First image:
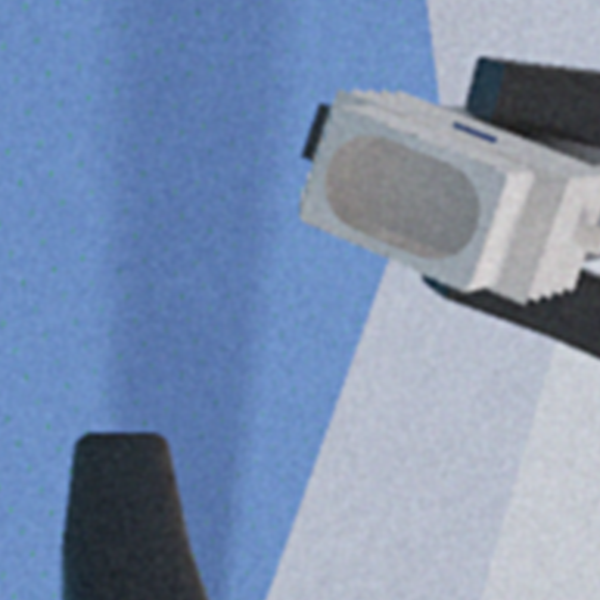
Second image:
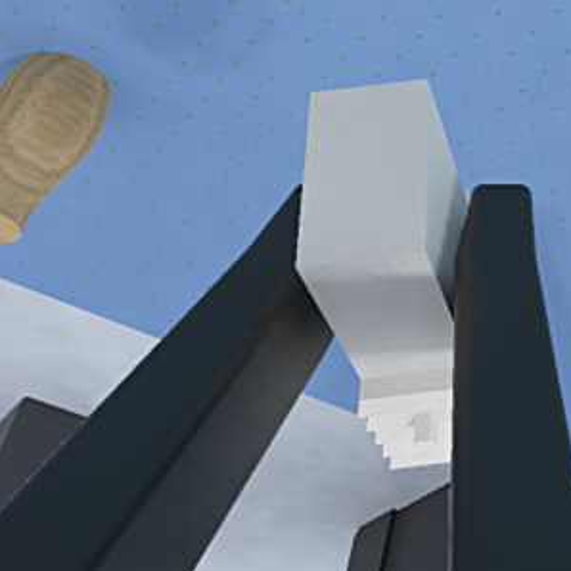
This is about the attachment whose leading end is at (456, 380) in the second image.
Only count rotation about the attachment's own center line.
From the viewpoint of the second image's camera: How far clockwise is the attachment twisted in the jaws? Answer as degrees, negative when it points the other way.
-6.0
